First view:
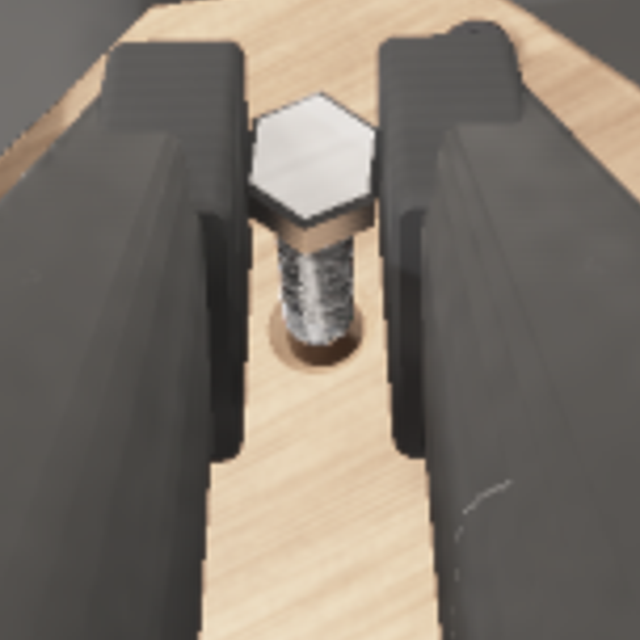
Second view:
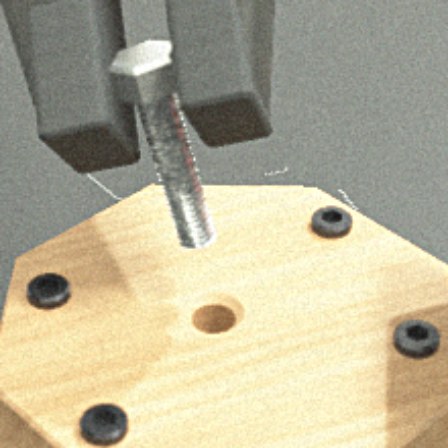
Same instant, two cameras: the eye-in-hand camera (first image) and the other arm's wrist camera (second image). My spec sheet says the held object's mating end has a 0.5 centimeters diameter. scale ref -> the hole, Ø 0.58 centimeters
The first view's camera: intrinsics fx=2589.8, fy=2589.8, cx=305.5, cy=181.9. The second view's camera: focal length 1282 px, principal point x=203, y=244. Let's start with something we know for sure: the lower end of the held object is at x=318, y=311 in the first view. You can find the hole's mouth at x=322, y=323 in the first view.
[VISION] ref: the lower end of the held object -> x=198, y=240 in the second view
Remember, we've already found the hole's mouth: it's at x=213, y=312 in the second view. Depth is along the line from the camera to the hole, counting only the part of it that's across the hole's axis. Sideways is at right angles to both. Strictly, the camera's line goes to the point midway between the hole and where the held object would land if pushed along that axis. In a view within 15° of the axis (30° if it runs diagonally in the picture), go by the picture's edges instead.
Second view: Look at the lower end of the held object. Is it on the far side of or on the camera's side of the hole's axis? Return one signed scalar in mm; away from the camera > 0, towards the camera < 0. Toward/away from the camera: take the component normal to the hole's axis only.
+3.8

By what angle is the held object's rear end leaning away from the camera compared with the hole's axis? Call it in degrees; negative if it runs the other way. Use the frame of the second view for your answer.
+8

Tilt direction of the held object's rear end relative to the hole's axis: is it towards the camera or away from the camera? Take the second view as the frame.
away

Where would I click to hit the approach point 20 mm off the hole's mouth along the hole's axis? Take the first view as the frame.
x=243, y=184

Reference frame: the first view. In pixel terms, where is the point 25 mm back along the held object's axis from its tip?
x=312, y=161

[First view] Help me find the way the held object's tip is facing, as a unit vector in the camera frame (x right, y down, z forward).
[0.02, 0.39, 0.92]

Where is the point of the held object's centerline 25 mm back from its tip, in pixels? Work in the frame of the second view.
x=144, y=59

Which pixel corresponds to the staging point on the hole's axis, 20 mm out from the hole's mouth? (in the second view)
x=212, y=185

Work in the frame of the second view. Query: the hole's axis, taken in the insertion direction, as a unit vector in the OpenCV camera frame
[0.01, 0.78, 0.63]

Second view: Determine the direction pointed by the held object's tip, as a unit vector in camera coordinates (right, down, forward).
[0.25, 0.83, 0.49]

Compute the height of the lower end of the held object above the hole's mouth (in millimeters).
8.6 mm

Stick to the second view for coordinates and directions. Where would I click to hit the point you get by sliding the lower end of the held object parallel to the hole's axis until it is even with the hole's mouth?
x=199, y=293

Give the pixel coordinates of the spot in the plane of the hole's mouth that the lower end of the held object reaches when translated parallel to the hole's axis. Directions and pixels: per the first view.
x=349, y=367
